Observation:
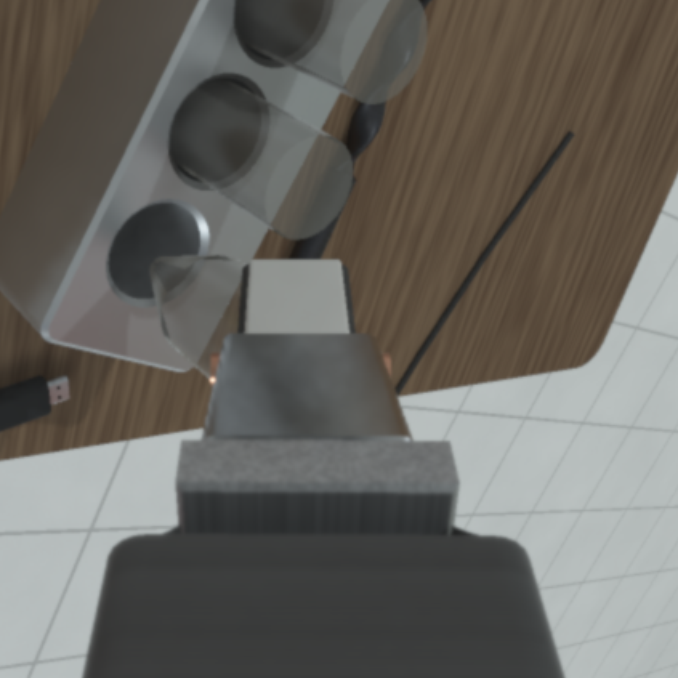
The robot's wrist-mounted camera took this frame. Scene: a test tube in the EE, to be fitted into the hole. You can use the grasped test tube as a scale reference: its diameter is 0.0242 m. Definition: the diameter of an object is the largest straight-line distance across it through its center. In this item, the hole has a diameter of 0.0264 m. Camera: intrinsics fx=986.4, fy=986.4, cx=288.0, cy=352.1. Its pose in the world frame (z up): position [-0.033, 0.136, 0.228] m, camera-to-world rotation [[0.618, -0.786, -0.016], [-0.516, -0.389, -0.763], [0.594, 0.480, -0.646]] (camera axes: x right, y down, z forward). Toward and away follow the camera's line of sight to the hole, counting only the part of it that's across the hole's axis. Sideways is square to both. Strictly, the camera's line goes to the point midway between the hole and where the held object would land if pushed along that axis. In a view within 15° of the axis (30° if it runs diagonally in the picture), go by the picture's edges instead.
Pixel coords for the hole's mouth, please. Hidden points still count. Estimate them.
(159, 254)
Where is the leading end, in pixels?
(160, 268)
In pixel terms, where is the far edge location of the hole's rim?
(189, 279)
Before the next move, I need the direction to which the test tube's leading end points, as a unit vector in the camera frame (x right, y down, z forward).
[-0.58, -0.44, 0.69]
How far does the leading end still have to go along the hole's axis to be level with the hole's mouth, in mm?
11 mm
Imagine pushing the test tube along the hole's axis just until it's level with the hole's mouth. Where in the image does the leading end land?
(137, 249)
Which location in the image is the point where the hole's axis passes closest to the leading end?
(182, 273)
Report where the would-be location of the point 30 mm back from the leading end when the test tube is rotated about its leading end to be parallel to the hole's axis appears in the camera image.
(231, 327)
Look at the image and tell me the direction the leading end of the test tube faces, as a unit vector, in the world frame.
[-0.02, -0.05, -1.00]
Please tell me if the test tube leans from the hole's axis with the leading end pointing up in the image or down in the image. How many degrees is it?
Down, 1°
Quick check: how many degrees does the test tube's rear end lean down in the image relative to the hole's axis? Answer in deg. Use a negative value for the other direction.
-1
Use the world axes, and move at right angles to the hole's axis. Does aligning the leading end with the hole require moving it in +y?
No
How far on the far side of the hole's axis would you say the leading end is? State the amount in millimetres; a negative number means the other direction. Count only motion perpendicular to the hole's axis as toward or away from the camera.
-6
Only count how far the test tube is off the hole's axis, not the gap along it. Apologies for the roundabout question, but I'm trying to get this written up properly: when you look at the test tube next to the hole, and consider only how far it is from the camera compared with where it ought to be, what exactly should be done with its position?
Move it farther from the camera
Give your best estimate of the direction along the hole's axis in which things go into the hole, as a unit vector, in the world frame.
[0.00, 0.00, -1.00]
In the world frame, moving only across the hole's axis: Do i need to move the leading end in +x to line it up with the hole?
Yes
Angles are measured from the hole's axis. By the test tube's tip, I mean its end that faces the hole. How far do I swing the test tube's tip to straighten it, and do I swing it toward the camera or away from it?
3°, toward the camera
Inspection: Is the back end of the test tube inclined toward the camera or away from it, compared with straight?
The back end is inclined 3° toward the camera.
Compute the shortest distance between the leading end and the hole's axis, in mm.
7 mm
